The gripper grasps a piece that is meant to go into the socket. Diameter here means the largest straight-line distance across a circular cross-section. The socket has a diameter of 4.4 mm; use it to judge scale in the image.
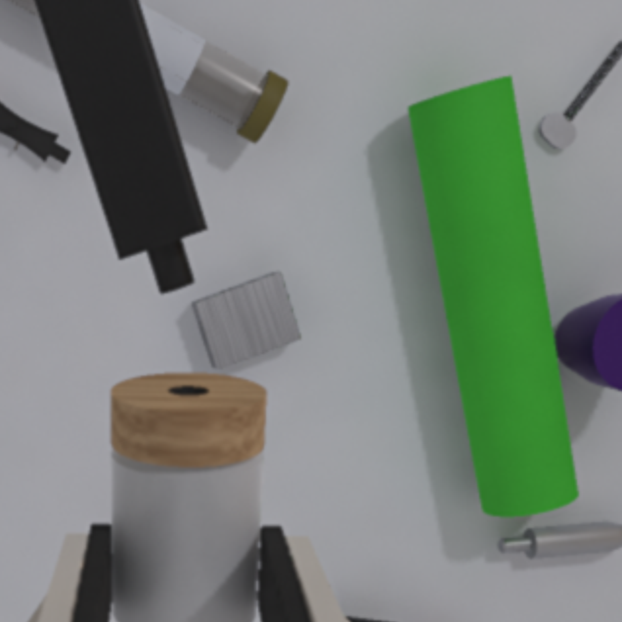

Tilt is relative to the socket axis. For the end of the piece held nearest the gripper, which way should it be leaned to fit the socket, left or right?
right
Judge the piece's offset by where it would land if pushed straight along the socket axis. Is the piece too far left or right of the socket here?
left
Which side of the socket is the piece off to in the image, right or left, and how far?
Left, 1.3 mm
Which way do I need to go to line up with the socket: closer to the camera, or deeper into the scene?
Closer to the camera.
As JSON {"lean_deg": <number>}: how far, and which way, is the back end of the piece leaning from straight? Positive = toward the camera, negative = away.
{"lean_deg": -4}
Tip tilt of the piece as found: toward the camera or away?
As found, the tip is tilted 4° toward the camera.
